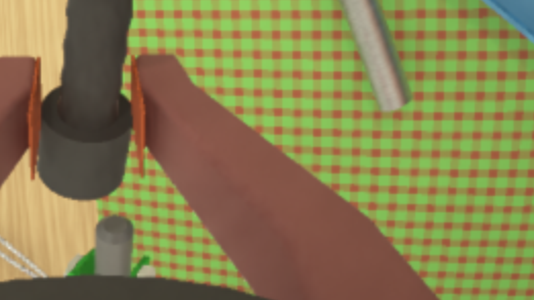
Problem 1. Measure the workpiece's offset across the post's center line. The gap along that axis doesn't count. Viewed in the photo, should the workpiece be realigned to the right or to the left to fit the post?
Right
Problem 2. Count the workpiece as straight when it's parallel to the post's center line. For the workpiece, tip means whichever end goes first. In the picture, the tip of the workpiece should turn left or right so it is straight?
right
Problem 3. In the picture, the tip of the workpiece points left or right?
left
